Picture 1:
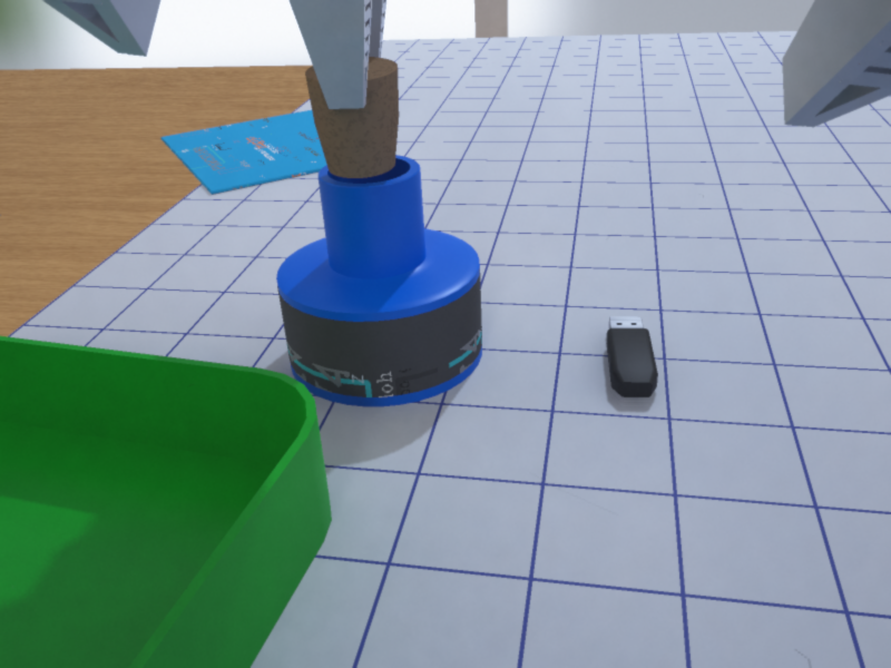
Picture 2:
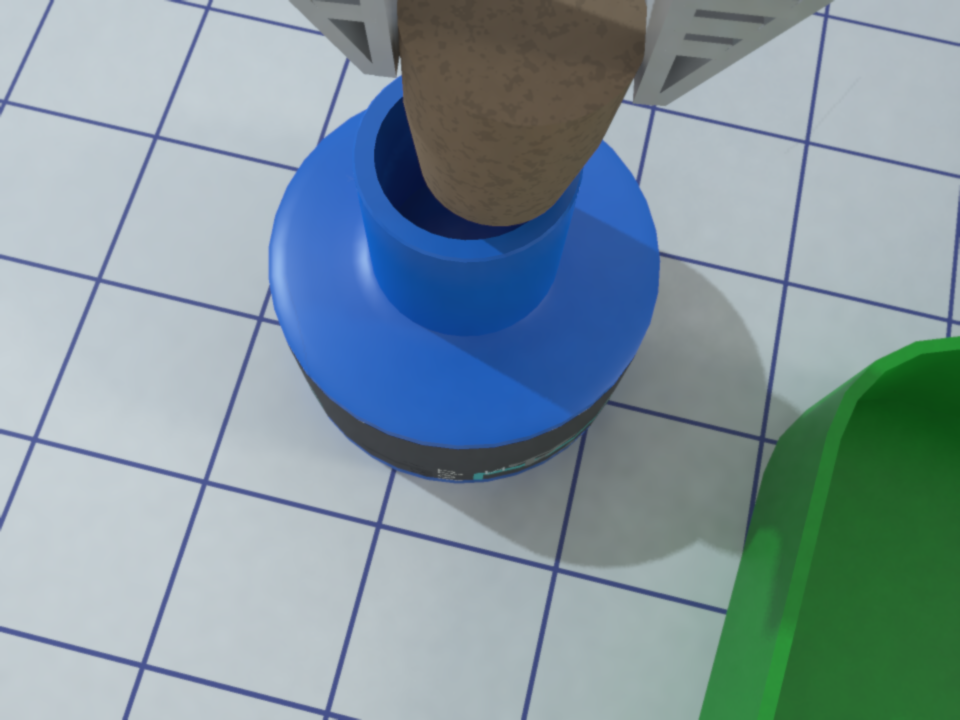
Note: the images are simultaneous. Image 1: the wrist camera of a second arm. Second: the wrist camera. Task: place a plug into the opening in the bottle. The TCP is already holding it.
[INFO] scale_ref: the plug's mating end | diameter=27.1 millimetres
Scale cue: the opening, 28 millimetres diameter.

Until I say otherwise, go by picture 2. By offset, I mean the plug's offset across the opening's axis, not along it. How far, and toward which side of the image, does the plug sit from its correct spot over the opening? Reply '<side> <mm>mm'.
right 4mm

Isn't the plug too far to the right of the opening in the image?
Yes

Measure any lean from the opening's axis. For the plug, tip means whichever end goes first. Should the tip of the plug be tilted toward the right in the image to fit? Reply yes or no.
yes

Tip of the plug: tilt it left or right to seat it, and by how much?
Right by 3°

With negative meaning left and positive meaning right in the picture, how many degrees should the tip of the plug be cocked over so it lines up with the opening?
3°

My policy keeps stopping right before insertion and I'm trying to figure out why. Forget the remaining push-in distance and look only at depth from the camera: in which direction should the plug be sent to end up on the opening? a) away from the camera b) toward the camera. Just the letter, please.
a
